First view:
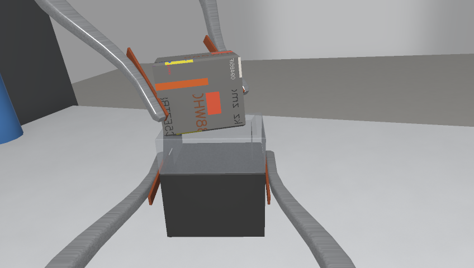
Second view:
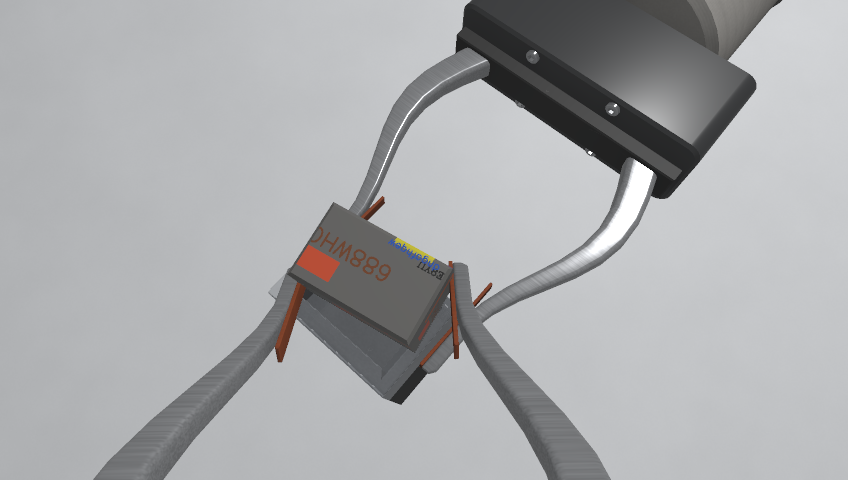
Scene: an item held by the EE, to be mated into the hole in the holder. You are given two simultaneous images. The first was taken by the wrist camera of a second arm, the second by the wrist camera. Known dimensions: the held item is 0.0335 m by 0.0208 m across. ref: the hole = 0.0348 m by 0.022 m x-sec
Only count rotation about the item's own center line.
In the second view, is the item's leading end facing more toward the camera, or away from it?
away

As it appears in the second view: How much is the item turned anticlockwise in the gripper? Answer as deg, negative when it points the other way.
-31
